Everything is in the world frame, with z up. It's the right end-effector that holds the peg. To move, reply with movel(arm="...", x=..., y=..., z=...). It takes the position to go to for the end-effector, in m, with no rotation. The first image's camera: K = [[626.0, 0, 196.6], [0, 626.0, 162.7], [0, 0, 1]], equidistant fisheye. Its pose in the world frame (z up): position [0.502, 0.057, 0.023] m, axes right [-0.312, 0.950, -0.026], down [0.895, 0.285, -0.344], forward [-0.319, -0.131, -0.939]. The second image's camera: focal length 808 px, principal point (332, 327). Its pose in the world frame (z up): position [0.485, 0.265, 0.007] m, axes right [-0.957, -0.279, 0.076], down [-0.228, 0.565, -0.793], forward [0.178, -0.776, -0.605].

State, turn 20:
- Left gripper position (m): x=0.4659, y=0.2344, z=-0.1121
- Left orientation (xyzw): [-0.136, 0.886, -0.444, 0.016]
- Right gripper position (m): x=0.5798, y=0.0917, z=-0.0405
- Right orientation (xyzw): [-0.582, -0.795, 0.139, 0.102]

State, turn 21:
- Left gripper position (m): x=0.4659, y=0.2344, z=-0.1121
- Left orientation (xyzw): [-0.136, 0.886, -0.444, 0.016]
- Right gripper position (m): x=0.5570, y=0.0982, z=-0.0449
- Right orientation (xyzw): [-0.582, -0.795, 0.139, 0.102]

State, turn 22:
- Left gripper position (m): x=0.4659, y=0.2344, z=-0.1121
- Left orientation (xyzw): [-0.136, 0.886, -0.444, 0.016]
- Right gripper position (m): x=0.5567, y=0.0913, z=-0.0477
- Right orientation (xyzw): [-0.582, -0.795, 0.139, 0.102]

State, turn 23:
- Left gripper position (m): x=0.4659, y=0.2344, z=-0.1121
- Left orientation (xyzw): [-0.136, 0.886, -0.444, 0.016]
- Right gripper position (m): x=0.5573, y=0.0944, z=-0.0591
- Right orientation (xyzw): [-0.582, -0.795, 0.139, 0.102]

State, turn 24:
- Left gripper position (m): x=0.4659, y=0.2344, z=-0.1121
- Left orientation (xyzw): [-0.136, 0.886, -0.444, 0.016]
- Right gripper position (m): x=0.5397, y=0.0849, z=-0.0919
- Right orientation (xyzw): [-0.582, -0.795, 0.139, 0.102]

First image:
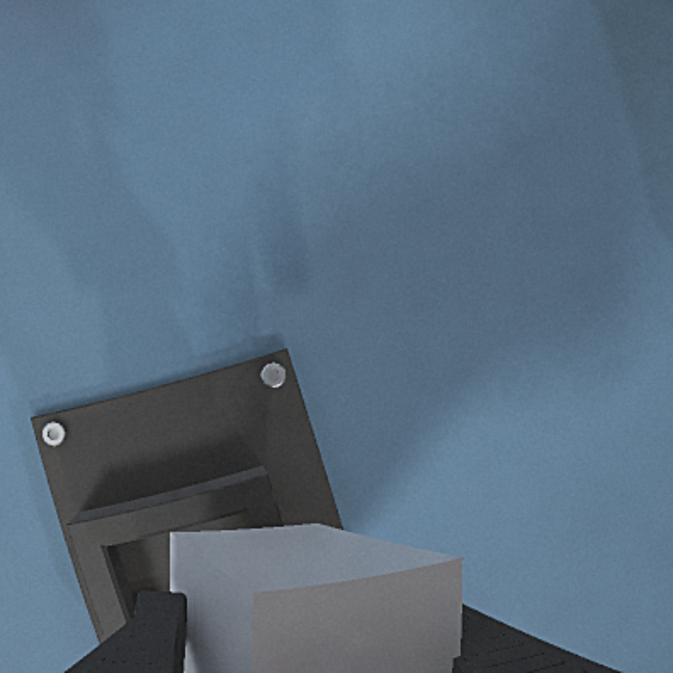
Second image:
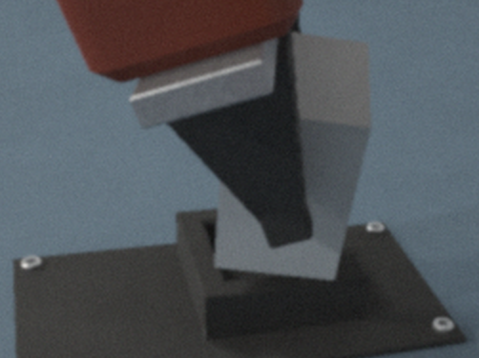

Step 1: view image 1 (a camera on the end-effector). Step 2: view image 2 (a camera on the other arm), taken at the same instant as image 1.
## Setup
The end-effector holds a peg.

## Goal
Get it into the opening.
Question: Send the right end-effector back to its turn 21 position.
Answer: movel(arm="right", x=0.5570, y=0.0982, z=-0.0449)
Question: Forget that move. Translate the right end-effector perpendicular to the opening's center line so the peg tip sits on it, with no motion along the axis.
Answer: movel(arm="right", x=0.5455, y=0.0754, z=-0.0919)
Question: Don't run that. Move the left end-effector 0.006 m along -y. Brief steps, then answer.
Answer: Now at x=0.4659, y=0.2344, z=-0.1121
Move by x=0.0000, y=-0.0060, z=0.0000
x: 0.4659 + 0.0000 = 0.4659
y: 0.2344 - 0.0060 = 0.2284
z: -0.1121 + 0.0000 = -0.1121
So: movel(arm="left", x=0.4659, y=0.2284, z=-0.1121)
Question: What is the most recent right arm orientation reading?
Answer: [-0.582, -0.795, 0.139, 0.102]
